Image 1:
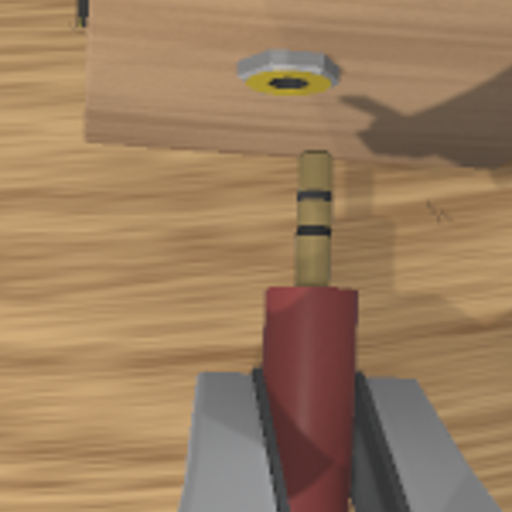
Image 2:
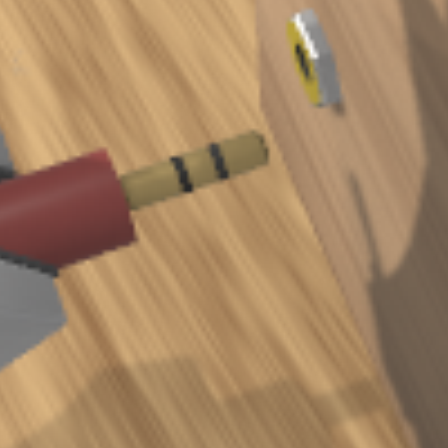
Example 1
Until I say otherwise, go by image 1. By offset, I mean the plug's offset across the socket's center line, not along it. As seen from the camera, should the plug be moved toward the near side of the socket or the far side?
near

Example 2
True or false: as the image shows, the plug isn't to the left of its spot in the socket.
True

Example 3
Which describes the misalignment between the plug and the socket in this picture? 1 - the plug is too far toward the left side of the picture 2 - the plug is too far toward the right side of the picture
2
